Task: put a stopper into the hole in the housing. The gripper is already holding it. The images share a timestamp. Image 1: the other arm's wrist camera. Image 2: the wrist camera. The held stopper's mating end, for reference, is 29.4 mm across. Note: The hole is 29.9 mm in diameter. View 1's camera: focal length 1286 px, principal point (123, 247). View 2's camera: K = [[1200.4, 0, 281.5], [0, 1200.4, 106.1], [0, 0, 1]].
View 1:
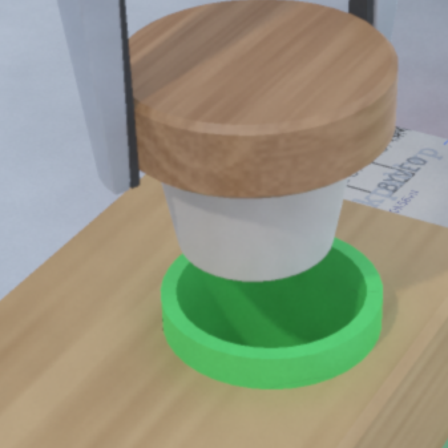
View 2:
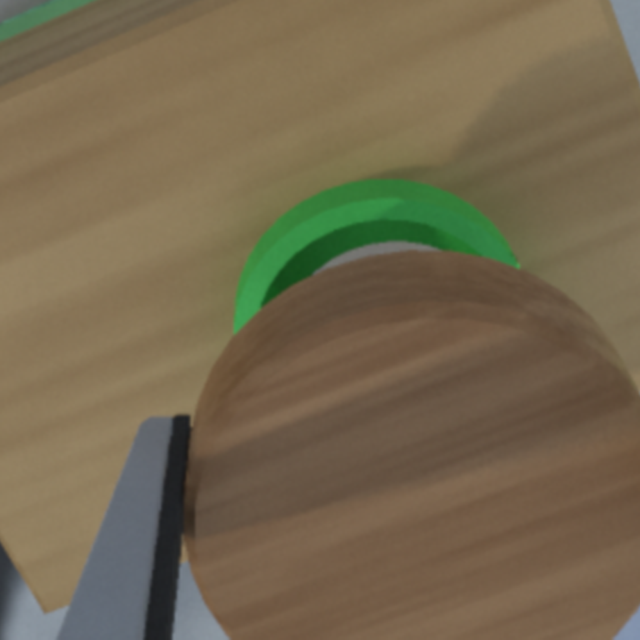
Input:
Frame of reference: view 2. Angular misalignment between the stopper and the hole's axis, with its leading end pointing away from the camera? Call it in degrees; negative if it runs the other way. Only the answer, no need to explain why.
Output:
0
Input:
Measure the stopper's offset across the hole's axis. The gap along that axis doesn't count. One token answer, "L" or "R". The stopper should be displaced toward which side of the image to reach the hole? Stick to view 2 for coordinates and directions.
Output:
L
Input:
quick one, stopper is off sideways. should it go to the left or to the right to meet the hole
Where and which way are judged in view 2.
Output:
to the left
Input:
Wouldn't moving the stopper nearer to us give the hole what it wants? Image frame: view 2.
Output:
No
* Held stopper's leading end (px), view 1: (255, 235)
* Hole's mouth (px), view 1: (270, 287)
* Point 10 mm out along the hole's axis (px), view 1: (269, 235)
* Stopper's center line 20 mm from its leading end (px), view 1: (252, 123)
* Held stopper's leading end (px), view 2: (393, 344)
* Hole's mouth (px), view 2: (384, 339)
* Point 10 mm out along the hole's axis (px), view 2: (393, 385)
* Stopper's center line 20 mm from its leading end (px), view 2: (414, 452)
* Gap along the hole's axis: 0.008 m
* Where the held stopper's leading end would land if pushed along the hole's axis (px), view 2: (386, 309)
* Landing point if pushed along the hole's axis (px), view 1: (256, 276)
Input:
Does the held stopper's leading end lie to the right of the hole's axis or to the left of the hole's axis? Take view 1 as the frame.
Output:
Left
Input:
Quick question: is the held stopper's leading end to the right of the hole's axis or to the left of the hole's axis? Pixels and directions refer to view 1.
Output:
Left
